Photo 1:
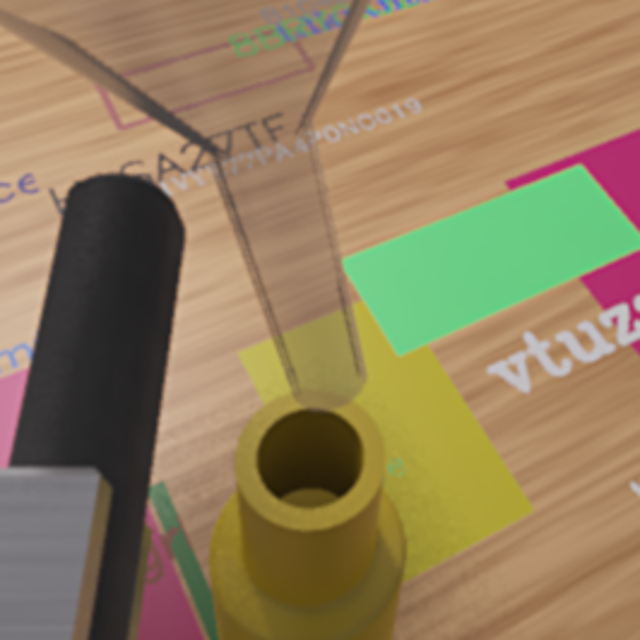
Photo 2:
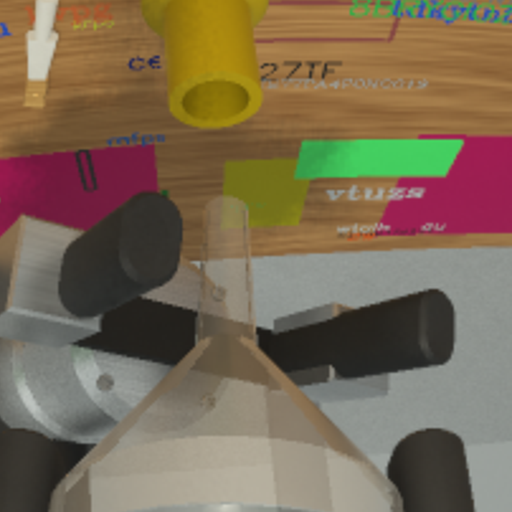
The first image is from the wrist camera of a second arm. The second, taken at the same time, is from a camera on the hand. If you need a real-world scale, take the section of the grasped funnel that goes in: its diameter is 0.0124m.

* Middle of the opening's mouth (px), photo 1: (310, 456)
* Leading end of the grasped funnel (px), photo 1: (329, 381)
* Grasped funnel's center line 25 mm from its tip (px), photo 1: (287, 235)
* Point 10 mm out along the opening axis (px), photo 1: (311, 424)
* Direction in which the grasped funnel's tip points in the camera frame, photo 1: [0.14, 0.82, 0.55]
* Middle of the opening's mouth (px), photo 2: (215, 101)
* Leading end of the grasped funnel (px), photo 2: (226, 211)
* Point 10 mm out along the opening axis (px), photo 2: (219, 133)
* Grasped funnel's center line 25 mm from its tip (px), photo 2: (226, 293)
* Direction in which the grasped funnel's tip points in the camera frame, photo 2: [0.00, -0.84, 0.54]
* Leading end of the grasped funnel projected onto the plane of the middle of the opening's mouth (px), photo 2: (215, 112)
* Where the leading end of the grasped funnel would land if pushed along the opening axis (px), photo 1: (325, 482)

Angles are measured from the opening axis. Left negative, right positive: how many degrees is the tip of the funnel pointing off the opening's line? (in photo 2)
4.0°

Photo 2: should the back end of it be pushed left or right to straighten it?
right

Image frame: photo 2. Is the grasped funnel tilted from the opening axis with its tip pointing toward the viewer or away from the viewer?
Away

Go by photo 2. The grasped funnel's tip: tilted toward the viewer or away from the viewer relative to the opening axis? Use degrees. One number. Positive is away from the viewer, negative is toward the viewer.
+18.1

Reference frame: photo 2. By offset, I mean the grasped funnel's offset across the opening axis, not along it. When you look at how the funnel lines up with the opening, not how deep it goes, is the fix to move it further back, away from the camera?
No

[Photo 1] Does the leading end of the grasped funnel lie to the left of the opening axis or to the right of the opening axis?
Right

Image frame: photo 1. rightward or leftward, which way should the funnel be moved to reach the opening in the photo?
leftward
